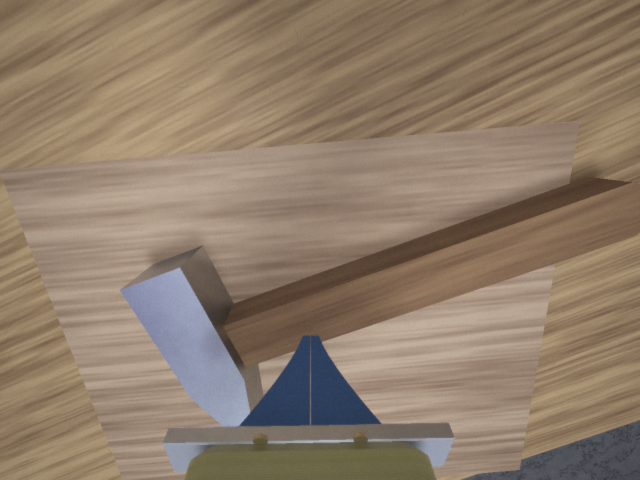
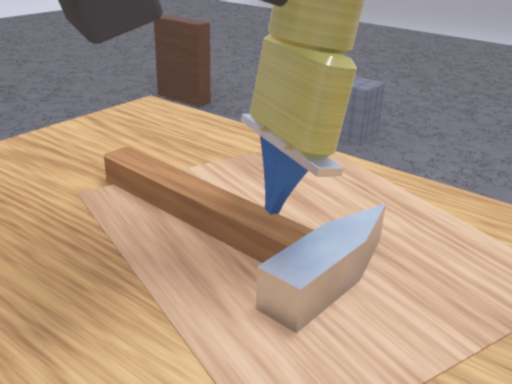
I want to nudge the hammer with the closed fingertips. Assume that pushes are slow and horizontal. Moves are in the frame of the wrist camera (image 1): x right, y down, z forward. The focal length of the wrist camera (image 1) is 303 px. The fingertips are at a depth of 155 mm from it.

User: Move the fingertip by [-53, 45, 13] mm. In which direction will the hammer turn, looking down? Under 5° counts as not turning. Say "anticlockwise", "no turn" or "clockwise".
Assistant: clockwise

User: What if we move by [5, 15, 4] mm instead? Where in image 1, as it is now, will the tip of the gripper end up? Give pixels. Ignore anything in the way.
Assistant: [319, 366]

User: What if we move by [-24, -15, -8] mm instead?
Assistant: [260, 314]

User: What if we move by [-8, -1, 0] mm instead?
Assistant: [294, 337]

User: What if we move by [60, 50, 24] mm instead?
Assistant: [413, 411]

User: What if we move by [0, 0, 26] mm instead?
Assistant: [312, 325]
